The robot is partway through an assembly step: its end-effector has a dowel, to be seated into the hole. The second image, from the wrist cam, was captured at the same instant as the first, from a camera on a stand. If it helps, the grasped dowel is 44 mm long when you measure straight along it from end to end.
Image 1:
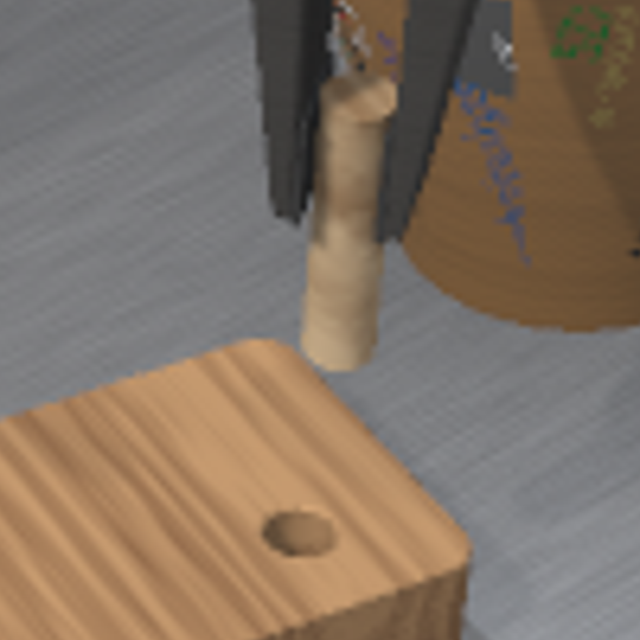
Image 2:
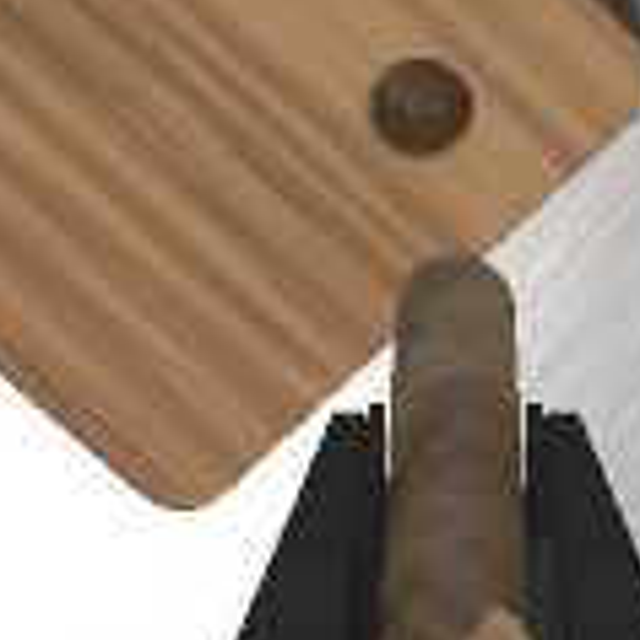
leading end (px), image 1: [338, 346]
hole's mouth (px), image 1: [300, 530]
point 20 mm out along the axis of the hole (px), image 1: [311, 421]
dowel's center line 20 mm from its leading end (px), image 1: [348, 234]
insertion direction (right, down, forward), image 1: [-0.06, 0.78, 0.63]
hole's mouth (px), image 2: [421, 108]
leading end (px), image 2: [454, 306]
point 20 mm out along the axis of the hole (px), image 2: [418, 186]
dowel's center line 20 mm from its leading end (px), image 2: [455, 444]
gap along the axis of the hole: 37.1 mm
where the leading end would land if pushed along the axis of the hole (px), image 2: [454, 141]
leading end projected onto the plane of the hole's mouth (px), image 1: [318, 551]
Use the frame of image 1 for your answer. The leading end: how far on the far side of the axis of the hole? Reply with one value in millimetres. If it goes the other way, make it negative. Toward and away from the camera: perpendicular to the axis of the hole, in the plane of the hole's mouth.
-4.2
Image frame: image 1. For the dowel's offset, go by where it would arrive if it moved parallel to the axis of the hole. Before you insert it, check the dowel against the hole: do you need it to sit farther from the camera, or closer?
Farther
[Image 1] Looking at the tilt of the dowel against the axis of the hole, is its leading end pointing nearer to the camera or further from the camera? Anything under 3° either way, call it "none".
further
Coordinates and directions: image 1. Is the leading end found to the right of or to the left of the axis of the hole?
right
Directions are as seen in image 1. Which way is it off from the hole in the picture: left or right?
Right
